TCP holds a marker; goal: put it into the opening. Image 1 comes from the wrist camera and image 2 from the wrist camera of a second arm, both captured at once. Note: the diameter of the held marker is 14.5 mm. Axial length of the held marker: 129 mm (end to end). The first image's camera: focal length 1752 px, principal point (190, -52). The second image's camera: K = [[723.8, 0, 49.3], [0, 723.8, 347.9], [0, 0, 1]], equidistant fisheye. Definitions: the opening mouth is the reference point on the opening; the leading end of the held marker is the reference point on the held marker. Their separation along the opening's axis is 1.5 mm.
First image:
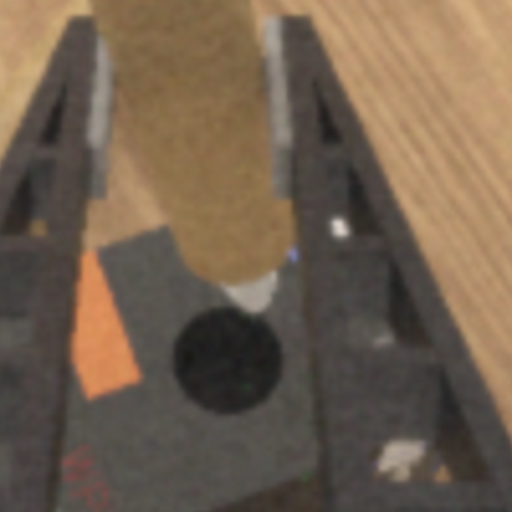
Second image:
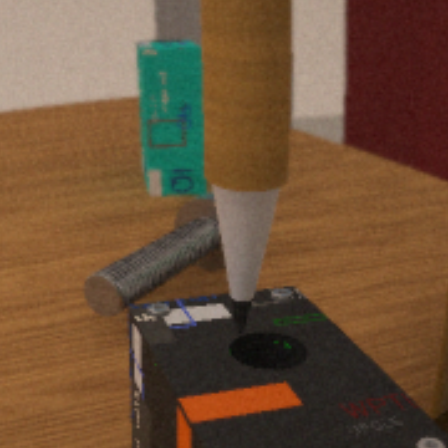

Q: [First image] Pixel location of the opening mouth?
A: (227, 359)
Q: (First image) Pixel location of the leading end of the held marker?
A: (260, 316)
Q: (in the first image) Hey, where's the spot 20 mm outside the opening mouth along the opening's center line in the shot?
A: (230, 308)
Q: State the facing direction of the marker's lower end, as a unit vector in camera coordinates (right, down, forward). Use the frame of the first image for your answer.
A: [0.13, 0.51, 0.85]
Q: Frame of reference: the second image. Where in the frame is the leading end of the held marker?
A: (240, 331)
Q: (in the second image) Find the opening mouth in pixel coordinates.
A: (268, 350)
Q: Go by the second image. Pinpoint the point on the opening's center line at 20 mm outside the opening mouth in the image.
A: (274, 250)
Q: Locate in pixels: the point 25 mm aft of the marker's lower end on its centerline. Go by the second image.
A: (245, 212)
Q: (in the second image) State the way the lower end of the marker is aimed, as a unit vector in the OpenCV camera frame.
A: [0.10, 0.82, 0.57]
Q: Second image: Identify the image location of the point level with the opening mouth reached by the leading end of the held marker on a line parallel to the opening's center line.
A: (239, 338)
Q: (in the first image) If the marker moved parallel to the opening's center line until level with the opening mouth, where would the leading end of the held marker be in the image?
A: (259, 320)
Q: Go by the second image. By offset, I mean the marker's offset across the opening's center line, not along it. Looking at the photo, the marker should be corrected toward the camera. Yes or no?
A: Yes
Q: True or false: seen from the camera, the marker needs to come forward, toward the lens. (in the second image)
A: True
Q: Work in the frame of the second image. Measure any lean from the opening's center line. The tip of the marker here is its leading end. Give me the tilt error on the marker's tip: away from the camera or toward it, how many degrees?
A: Away from the camera, 7°
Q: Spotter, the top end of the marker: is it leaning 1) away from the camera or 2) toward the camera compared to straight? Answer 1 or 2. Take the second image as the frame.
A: 2
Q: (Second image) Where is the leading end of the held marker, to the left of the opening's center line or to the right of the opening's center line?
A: left
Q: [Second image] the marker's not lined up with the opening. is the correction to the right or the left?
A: to the right
